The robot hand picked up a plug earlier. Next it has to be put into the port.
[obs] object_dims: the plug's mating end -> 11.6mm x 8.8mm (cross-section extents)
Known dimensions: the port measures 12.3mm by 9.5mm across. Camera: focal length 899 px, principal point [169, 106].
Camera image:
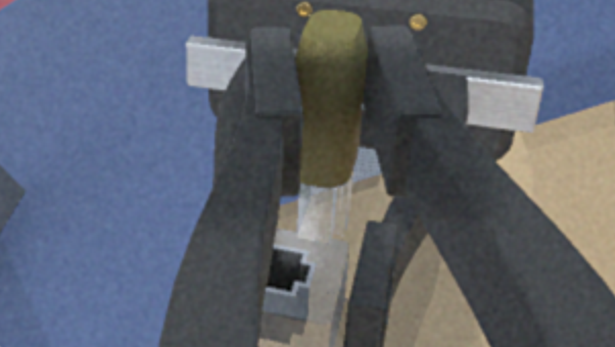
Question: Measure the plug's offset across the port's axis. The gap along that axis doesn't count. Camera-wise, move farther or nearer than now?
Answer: Nearer

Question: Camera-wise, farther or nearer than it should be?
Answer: Farther

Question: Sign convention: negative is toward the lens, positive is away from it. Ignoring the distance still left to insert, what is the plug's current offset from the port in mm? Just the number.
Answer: 2

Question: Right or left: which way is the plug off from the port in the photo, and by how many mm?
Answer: Right, 7 mm

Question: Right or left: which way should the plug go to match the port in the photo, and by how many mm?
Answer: Left, 7 mm

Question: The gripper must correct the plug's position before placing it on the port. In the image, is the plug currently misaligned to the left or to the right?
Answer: To the right
